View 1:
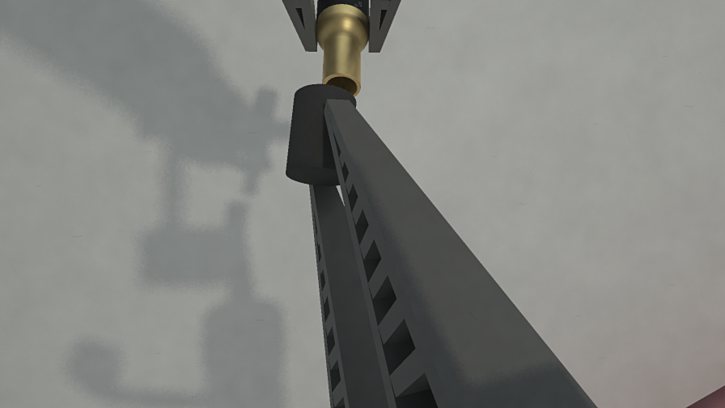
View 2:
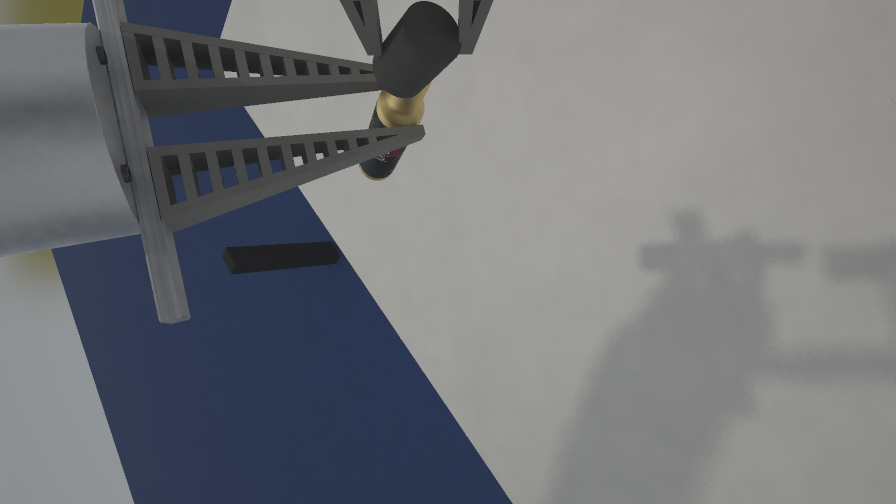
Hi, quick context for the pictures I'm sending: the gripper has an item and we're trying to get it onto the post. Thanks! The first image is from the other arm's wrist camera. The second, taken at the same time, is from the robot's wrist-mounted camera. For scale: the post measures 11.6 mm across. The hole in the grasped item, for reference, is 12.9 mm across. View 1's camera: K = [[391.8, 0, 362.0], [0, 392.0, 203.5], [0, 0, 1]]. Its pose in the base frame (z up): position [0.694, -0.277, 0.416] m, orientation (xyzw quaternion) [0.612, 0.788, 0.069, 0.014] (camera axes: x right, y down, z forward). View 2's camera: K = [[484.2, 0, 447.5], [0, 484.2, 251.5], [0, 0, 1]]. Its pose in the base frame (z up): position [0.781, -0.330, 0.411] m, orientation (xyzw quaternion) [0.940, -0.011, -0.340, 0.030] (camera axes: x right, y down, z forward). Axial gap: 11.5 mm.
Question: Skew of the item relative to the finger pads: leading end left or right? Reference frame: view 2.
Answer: Left

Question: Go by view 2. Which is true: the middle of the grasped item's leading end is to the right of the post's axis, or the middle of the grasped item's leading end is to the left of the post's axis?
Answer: Left

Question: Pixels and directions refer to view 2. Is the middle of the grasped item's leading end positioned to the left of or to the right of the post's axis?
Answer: Left

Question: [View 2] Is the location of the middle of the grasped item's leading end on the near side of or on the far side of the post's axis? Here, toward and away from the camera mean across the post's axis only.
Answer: Near side

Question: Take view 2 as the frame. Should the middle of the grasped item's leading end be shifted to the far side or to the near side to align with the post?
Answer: Far side

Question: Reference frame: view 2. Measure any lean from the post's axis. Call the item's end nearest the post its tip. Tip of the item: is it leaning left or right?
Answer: Left.

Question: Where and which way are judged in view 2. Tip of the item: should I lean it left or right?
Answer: Right.

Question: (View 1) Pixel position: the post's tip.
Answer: (341, 87)

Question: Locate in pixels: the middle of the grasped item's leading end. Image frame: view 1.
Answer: (325, 99)

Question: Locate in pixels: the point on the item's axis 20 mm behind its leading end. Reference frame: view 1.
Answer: (319, 171)

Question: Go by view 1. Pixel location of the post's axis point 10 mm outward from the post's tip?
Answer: (340, 114)

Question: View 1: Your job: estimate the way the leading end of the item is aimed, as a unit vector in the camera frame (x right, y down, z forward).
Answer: [0.06, -0.97, 0.22]

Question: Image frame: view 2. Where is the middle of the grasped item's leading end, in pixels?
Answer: (399, 71)

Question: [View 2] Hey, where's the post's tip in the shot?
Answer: (414, 75)

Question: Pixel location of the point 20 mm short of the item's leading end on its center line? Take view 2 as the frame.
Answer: (430, 35)

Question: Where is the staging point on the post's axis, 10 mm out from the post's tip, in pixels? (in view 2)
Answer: (421, 59)

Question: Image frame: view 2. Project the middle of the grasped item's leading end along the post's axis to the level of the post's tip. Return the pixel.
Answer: (392, 89)

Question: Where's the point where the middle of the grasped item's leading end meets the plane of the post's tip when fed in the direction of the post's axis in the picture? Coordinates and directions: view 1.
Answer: (327, 67)
